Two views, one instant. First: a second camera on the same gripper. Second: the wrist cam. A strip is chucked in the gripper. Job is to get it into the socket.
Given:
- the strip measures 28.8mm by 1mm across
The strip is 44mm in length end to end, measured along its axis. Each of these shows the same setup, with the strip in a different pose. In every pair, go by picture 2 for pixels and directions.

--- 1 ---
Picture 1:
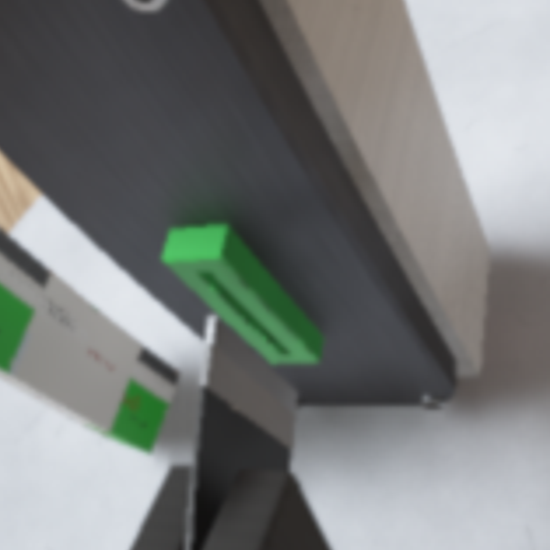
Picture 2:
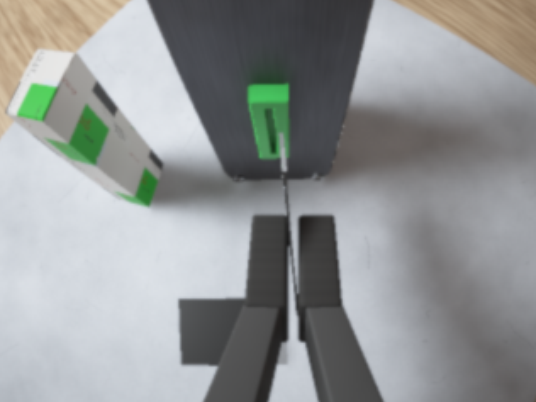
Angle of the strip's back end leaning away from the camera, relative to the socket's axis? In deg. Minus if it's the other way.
-1
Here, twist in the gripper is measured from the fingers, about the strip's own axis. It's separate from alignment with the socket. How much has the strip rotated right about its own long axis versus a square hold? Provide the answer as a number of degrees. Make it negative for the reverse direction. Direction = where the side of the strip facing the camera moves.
0
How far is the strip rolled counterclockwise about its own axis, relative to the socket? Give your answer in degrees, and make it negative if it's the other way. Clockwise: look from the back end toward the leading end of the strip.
0
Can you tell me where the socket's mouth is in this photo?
[272, 134]
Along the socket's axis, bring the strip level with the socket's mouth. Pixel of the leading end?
[282, 134]

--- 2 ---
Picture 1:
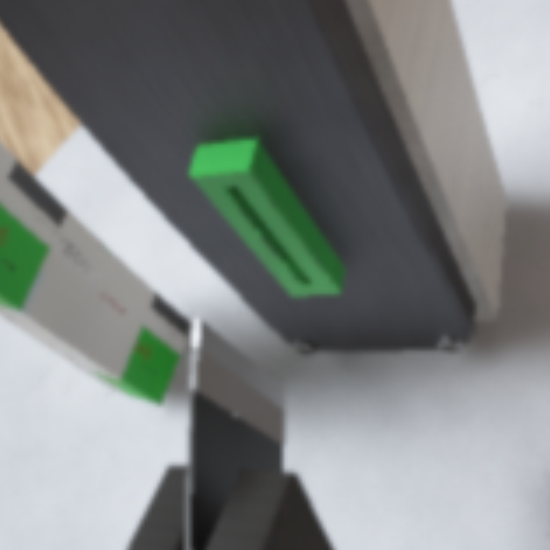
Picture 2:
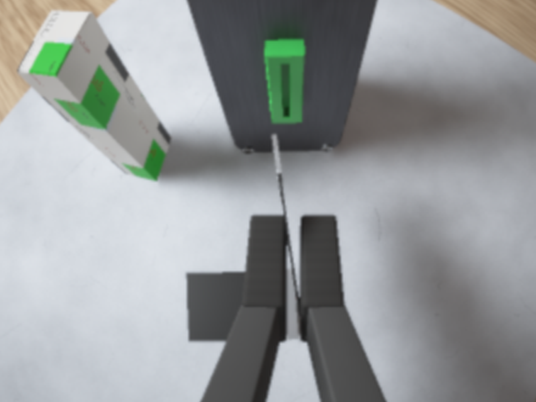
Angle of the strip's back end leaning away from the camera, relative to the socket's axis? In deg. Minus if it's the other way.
+1
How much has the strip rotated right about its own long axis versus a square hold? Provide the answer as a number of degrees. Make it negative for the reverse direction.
0
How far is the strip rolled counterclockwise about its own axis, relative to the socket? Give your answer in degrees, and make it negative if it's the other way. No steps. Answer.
0
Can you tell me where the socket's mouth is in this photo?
[285, 94]
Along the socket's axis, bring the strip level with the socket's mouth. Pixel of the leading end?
[276, 100]

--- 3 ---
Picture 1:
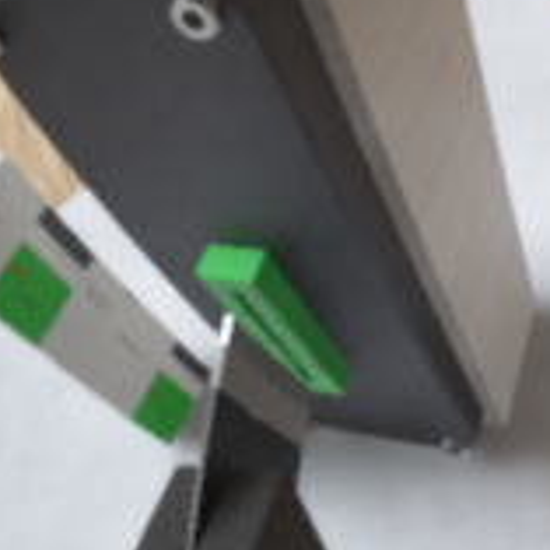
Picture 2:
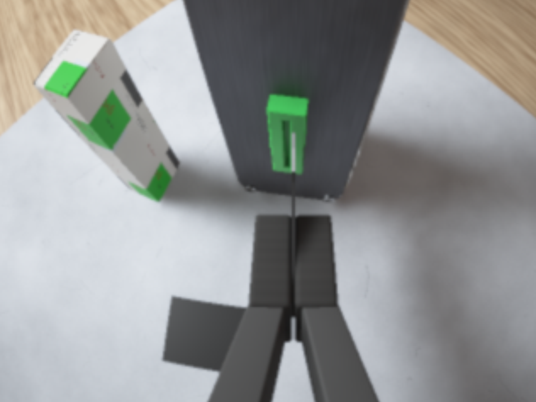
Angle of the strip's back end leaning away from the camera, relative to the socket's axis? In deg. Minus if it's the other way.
+3
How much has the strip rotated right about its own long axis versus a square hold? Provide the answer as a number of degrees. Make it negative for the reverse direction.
0
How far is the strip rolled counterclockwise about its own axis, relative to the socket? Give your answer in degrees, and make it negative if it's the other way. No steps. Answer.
0
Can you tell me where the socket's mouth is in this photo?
[286, 147]
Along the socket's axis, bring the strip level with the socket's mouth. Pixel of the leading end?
[295, 143]

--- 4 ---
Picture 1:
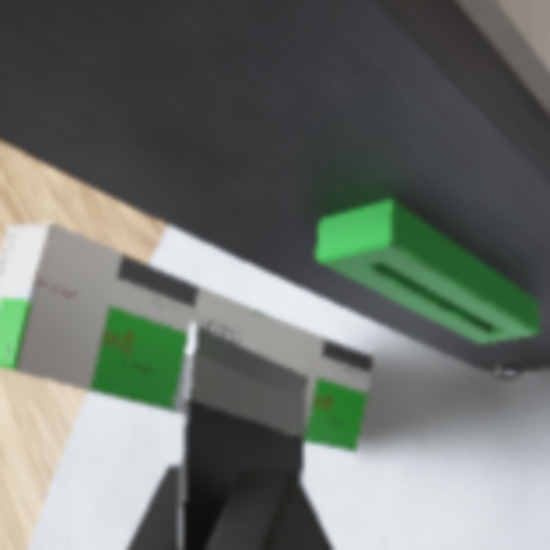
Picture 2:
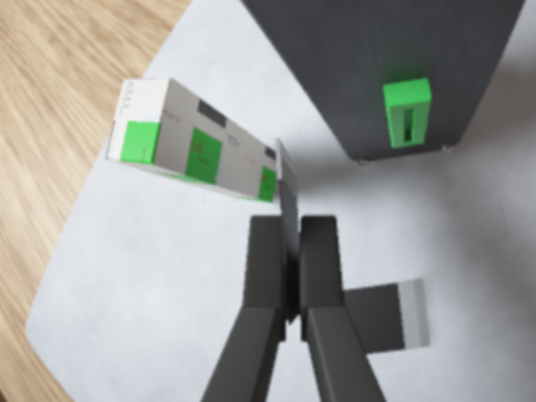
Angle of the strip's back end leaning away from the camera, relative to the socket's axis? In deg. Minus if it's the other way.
-1
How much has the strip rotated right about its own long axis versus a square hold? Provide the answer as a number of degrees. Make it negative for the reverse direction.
-8
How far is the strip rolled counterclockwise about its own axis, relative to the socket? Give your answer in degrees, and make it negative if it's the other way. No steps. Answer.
-8
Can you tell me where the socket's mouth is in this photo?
[408, 128]
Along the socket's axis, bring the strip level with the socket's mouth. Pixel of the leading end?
[286, 148]
